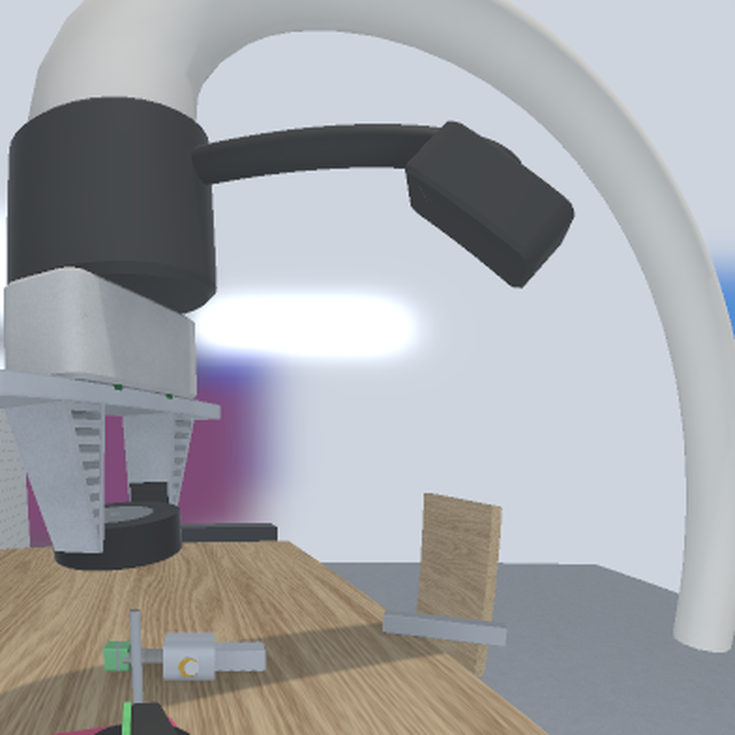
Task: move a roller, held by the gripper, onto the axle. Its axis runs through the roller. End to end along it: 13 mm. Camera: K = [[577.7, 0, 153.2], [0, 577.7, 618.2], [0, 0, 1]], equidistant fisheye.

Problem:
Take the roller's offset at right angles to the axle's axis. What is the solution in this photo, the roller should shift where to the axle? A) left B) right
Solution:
B

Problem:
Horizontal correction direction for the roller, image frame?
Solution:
right

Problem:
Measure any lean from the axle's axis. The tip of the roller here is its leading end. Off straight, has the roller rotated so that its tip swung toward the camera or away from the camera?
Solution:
Away from the camera

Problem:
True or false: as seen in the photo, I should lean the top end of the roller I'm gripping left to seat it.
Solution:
False

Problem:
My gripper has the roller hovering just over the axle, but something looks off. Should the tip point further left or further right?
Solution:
Further left.
